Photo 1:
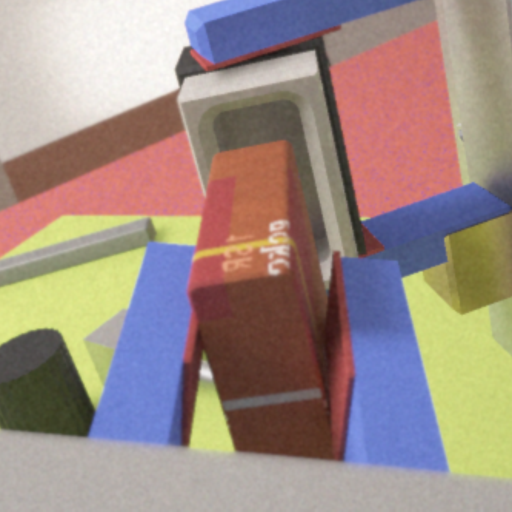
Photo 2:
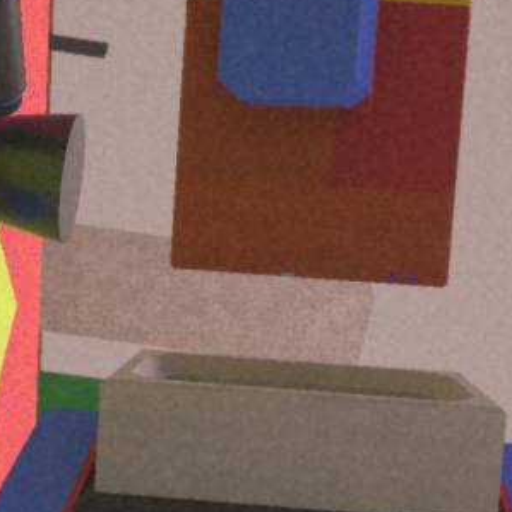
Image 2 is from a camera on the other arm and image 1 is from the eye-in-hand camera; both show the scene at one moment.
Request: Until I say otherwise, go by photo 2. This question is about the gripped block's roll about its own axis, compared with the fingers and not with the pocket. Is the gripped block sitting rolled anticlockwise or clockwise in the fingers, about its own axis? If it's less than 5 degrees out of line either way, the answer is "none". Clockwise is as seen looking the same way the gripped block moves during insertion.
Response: anticlockwise
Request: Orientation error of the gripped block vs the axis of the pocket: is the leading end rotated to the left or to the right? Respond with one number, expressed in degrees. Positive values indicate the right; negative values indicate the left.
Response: 0.0
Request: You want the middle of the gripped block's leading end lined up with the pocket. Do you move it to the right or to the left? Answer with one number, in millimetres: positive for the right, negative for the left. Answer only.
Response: 0.1
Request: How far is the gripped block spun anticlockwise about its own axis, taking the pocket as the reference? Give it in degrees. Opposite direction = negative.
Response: 0.0
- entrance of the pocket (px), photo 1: (273, 196)
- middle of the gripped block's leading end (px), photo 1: (271, 229)
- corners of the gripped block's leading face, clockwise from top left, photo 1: (210, 153), (290, 137), (328, 301), (254, 313)
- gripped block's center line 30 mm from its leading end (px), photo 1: (267, 377)
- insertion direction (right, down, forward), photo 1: [0.09, -0.37, 0.92]
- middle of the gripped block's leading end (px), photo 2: (306, 275)
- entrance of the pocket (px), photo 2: (300, 374)
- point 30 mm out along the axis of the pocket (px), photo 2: (323, 63)
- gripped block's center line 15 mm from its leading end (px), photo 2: (318, 119)
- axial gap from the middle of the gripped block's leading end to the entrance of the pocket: 9.7 mm
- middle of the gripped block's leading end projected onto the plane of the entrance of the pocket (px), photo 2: (299, 374)
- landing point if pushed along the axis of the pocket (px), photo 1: (272, 197)
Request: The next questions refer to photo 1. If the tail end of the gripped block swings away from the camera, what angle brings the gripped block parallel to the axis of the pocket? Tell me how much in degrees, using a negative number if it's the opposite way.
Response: 0.0
